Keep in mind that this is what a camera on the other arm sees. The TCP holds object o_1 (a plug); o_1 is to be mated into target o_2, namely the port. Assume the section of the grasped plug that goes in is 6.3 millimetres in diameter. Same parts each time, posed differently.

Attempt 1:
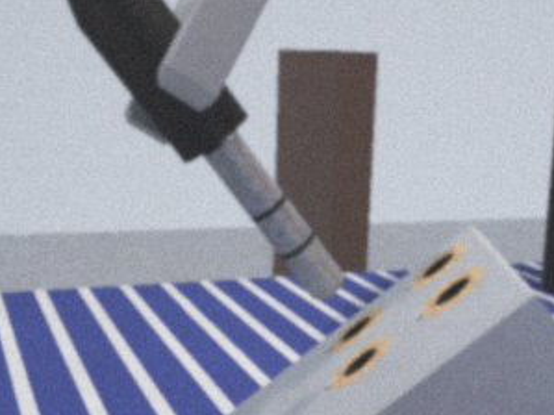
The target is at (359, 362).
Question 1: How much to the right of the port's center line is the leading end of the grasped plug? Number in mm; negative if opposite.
3.9

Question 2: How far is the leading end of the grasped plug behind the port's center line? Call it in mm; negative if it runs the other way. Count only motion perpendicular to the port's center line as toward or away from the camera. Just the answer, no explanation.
2.0

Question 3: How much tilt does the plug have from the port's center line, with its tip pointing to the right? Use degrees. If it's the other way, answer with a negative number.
-2

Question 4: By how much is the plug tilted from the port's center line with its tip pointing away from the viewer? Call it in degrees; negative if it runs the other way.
9

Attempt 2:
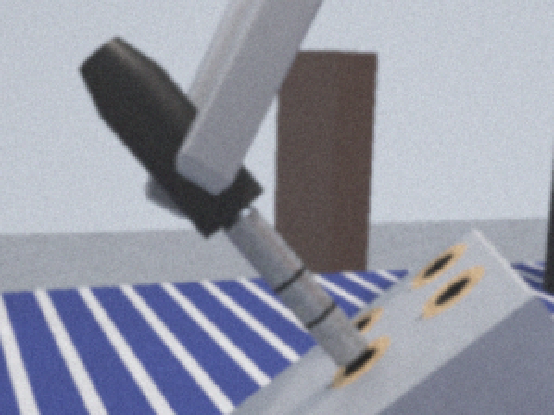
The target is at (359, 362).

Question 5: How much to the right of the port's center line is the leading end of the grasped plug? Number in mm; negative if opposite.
0.0

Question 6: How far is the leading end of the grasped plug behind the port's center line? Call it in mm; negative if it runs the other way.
0.0

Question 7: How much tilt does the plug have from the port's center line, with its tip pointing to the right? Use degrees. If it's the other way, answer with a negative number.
0

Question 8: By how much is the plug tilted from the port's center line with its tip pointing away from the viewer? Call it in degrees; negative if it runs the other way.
0

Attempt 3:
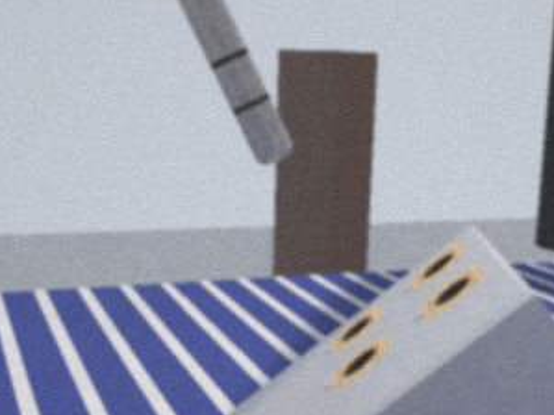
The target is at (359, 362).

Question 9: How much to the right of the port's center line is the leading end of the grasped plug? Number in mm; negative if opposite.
10.7

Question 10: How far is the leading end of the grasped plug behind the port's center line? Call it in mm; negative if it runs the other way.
5.7

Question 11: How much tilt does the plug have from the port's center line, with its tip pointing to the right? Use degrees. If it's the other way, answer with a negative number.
-14

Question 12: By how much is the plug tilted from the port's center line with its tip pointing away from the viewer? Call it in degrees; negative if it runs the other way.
4

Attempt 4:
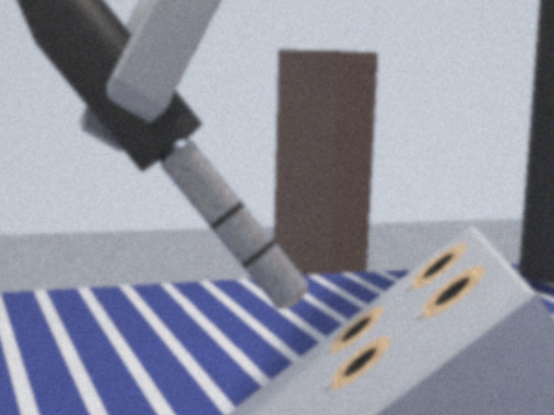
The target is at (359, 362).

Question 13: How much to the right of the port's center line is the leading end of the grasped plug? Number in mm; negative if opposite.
-1.4

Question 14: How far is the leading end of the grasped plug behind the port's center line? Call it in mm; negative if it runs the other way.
-0.5

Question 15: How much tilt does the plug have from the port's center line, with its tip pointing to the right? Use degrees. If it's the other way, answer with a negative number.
-1

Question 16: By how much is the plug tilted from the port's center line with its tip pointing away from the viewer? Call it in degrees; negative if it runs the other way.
-3

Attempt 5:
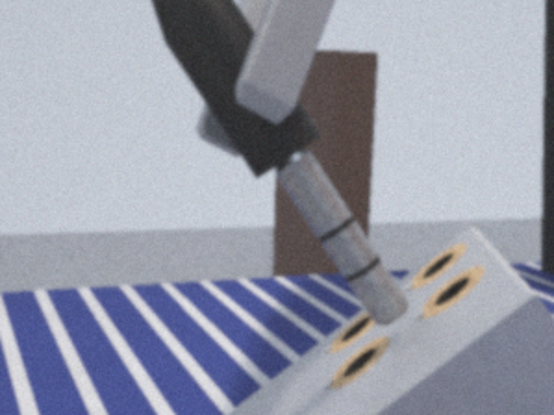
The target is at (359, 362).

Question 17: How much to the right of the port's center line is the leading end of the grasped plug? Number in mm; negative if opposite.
8.9

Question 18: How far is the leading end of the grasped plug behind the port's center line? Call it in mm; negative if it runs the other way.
-2.2

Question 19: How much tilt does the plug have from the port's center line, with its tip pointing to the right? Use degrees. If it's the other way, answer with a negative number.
-6

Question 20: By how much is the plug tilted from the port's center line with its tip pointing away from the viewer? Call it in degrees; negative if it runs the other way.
-1

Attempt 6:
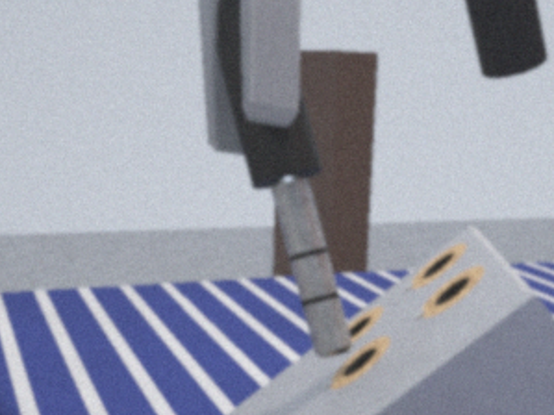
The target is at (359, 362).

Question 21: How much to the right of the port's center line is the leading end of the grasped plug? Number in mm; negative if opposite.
-2.3

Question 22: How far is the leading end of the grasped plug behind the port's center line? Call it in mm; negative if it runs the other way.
3.0

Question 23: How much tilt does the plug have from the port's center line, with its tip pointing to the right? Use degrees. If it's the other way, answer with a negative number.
-25

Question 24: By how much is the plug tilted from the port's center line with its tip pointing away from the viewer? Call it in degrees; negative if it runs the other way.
-12

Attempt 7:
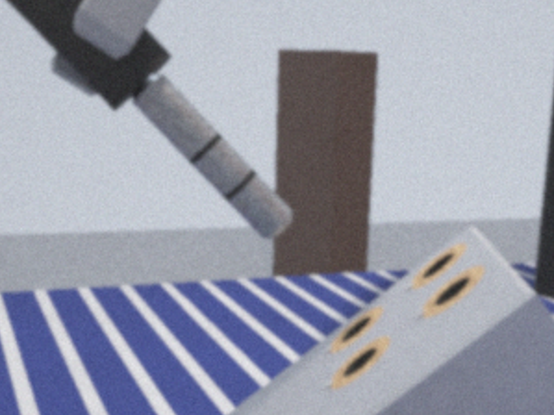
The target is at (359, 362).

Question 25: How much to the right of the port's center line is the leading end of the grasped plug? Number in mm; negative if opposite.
4.1

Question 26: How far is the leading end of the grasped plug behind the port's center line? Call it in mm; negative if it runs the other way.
1.9

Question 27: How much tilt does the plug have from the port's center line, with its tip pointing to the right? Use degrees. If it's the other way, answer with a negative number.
4

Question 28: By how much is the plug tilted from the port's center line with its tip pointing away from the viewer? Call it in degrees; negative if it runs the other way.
3

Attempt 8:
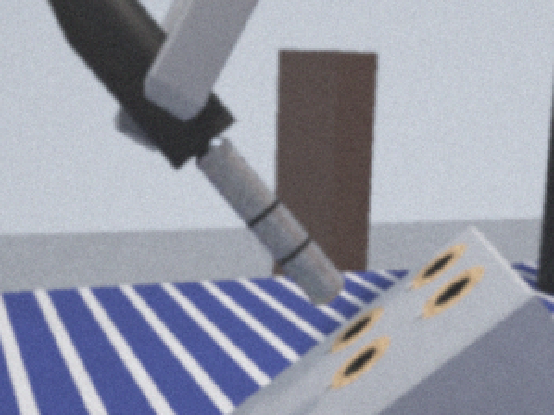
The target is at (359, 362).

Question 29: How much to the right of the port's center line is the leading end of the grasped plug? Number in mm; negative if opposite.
3.4

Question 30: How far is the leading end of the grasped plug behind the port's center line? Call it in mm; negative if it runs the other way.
-1.4

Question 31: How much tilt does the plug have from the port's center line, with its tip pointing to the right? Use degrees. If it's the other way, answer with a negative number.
0

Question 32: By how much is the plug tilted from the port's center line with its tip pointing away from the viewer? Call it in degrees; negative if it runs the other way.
0
